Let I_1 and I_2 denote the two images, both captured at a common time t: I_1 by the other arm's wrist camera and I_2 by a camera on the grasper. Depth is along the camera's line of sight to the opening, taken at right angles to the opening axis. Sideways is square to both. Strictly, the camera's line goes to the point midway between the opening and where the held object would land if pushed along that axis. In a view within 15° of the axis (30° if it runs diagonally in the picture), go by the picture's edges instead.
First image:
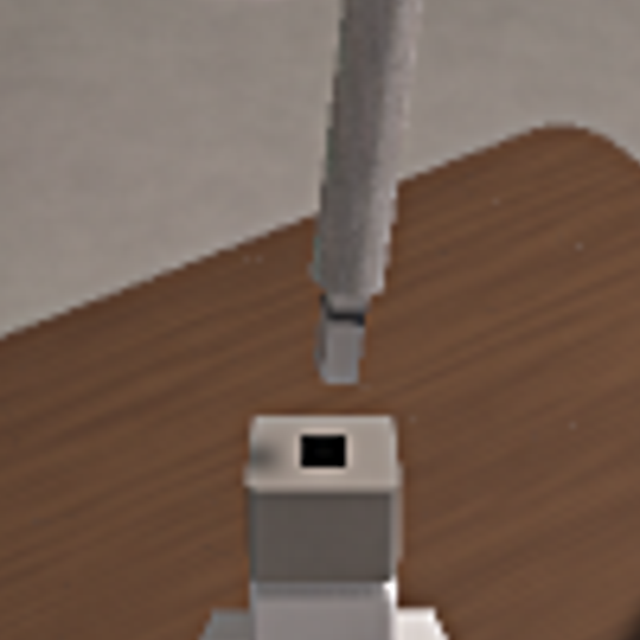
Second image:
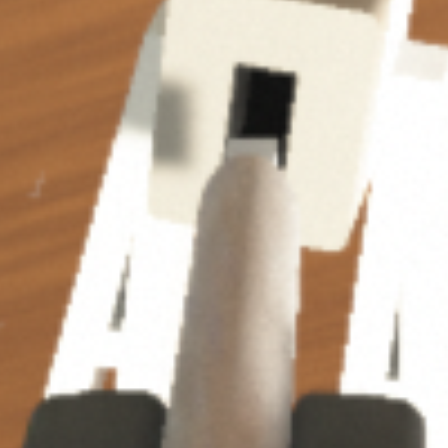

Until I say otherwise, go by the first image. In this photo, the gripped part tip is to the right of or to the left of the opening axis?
Right
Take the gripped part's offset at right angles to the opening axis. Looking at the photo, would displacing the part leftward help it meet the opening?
Yes
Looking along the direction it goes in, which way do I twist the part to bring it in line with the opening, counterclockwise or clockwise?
Twist it 7.4° clockwise.
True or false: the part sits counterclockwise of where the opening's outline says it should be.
True.
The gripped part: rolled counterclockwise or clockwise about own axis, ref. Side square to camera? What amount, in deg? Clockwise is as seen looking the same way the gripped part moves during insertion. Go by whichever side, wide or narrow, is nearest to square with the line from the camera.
Hard to tell from this view: probably between 28.0° clockwise and 18.0° counterclockwise. A closer look or another angle would help.
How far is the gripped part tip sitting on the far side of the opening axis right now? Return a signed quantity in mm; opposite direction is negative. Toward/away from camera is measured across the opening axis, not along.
-1
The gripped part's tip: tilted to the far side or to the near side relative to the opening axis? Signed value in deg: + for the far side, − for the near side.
-1.0
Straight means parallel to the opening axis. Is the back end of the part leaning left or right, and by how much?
Right, 6.8°
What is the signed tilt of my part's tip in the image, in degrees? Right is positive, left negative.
-6.8°
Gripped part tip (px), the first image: x=334, y=371
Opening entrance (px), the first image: x=323, y=450
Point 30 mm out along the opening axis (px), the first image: x=323, y=143
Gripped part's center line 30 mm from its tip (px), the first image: x=376, y=45
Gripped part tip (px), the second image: x=253, y=181
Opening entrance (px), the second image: x=259, y=118
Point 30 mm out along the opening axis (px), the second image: x=184, y=267
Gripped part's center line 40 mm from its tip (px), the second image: x=229, y=419
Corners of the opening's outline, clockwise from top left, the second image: x=236, y=65, x=295, y=75, x=282, y=171, x=224, y=161
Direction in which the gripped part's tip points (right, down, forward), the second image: [-0.01, -0.39, 0.92]
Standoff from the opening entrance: 9 mm
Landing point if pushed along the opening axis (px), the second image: x=272, y=142
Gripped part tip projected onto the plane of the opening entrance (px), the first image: x=334, y=456
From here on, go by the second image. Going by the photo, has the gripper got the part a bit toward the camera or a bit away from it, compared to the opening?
A bit away from the camera, 1 mm.
